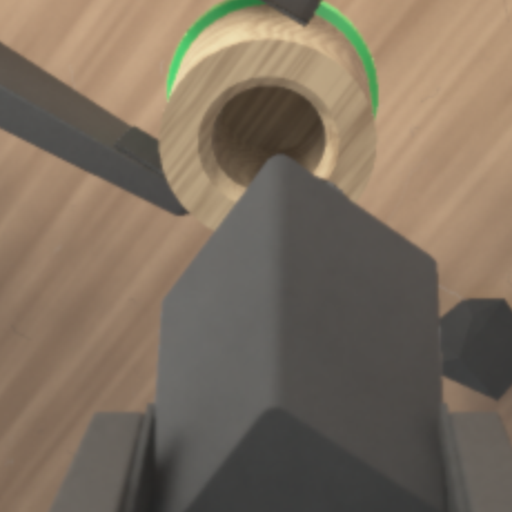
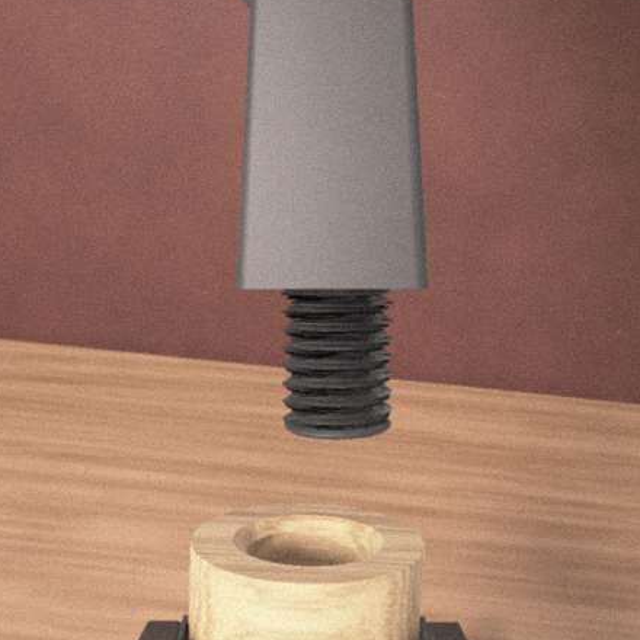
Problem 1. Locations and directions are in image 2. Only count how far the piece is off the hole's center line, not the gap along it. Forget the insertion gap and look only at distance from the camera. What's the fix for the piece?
Move it toward the camera.
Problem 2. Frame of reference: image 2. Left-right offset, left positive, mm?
-3 mm
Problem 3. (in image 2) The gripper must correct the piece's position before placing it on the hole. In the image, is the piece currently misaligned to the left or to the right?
To the right
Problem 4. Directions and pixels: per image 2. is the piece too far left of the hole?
no
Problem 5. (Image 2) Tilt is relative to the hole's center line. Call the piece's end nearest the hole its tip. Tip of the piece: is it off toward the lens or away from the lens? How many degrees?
Away from the lens, 2°
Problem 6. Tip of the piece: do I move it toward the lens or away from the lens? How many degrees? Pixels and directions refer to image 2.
Toward the lens, 2°
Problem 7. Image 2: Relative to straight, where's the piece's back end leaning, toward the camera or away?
It's leaning toward the camera.
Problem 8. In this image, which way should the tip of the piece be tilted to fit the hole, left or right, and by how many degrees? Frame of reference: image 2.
Left, 3 degrees
